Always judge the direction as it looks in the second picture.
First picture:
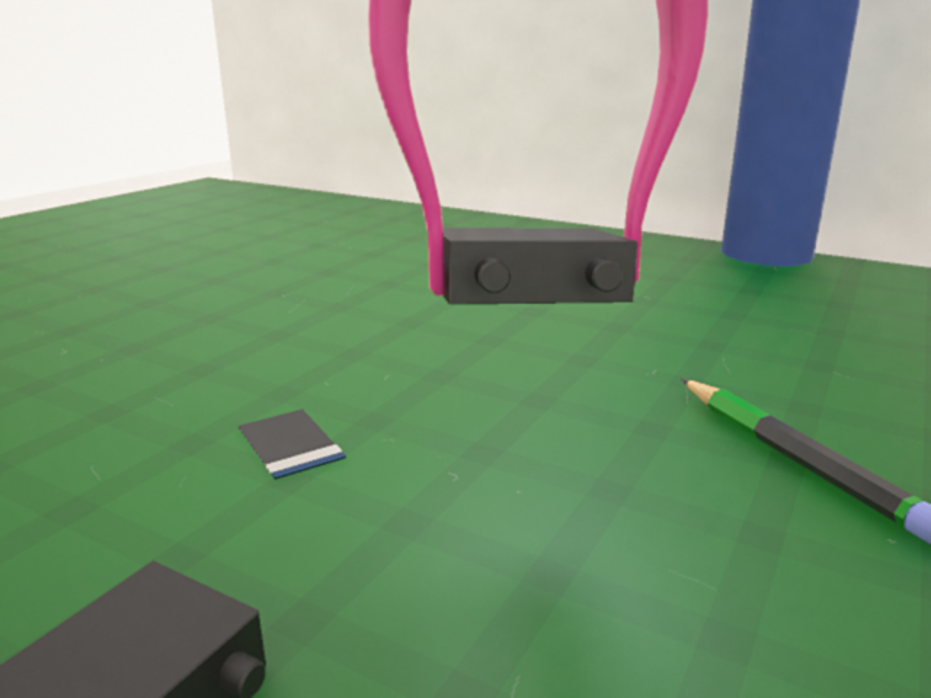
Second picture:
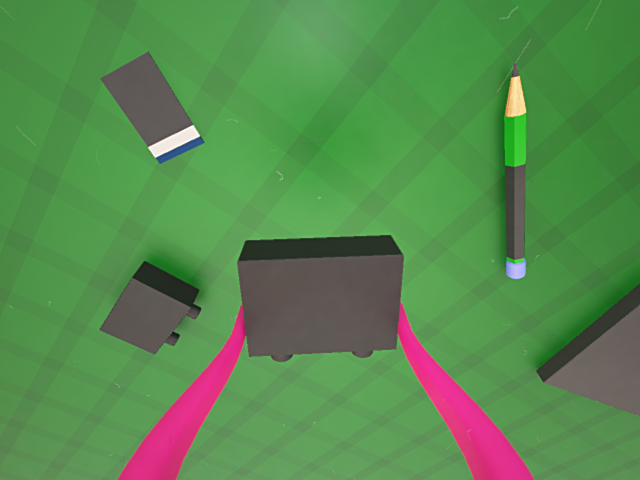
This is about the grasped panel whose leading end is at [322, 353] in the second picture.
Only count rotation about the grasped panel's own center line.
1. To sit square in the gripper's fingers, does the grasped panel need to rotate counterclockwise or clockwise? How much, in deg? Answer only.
clockwise, 2.5 degrees
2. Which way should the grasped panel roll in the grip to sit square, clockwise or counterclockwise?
clockwise
